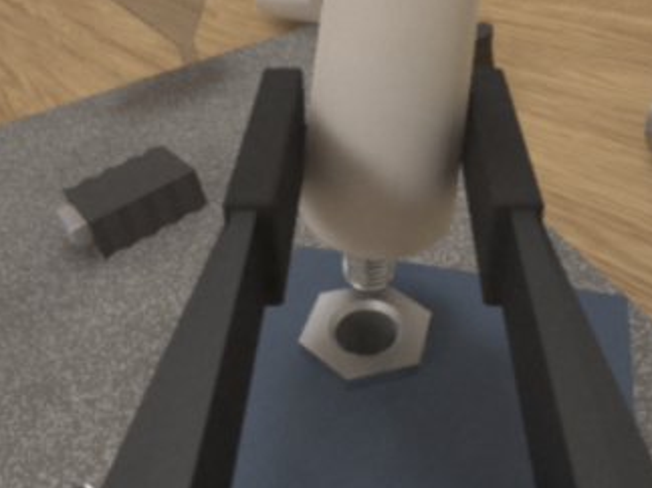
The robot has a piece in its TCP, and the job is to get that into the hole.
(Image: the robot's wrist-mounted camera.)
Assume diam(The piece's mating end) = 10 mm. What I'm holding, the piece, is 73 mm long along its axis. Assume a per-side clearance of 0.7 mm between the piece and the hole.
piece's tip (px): (367, 271)
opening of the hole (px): (366, 326)
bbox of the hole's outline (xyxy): [334, 304, 398, 350]
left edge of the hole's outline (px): (334, 327)
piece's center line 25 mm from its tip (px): (379, 177)
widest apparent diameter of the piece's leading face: 49 px
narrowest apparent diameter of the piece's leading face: 38 px
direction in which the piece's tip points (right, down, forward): [-0.09, 0.80, 0.59]

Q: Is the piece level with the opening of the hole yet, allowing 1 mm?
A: yes
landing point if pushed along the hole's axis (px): (367, 275)

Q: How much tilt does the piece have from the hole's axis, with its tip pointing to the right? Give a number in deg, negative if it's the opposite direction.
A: -5

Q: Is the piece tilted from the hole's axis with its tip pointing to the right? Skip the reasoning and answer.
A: no

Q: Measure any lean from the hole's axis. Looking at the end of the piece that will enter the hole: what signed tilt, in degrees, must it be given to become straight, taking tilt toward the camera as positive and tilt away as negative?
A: 9°

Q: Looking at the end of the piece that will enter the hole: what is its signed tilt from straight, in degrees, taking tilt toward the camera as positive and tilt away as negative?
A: -9°

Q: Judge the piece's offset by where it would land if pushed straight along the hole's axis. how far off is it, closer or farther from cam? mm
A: farther, 13.6 mm

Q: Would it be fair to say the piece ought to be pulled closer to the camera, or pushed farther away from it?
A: pulled
